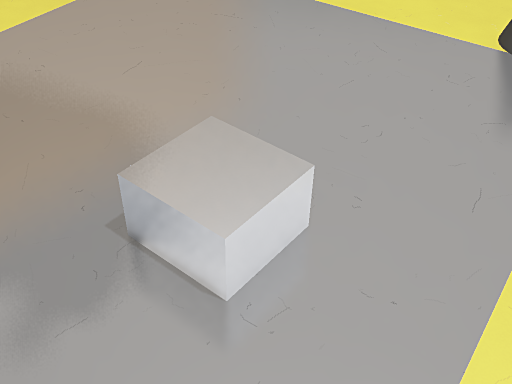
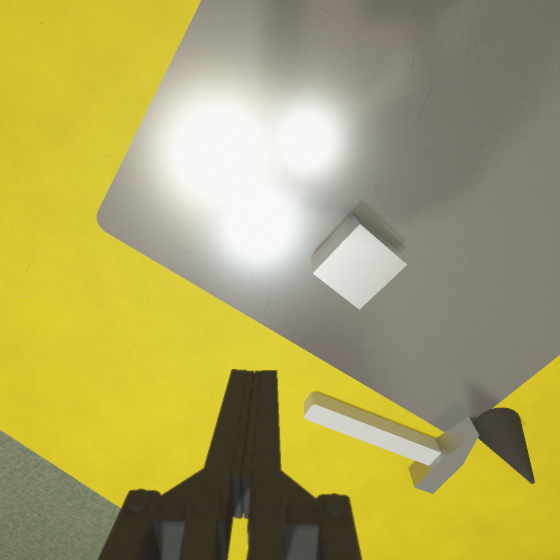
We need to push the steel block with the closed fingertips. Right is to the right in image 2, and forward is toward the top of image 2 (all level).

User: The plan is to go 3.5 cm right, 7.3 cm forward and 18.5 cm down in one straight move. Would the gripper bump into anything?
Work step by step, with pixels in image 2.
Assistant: Path of the gripper's tip: [254, 388] to [320, 130]
Height above the table: 19.3 cm to 0.7 cm
Nothing is in the way.
Answer: No
